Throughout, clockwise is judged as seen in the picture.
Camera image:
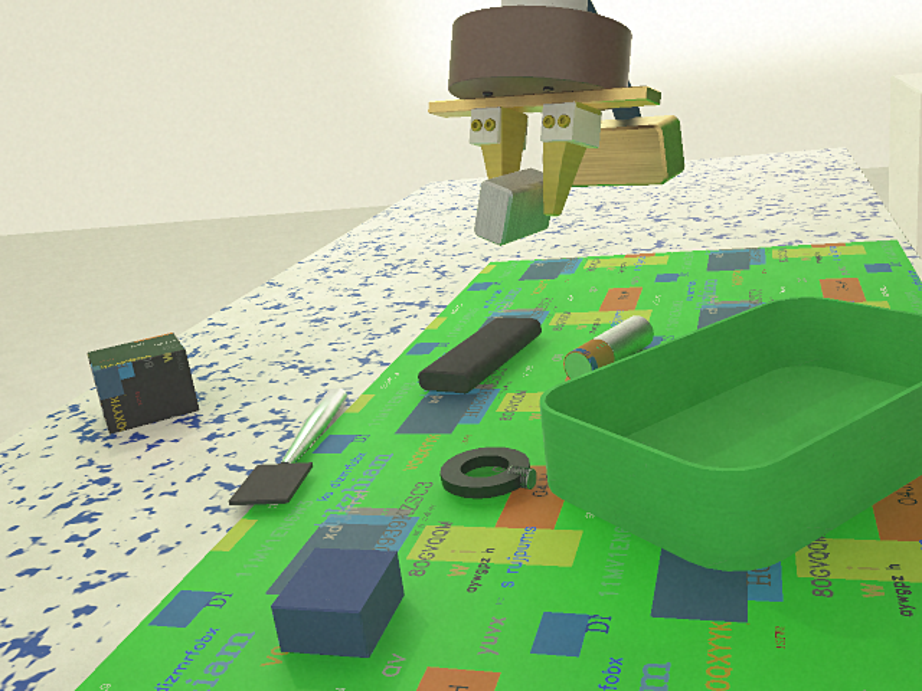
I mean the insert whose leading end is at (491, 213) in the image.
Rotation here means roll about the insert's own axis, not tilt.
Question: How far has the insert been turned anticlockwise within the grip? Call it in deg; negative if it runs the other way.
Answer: -18

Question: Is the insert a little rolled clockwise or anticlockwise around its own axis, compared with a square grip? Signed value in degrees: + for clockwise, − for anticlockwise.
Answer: +18
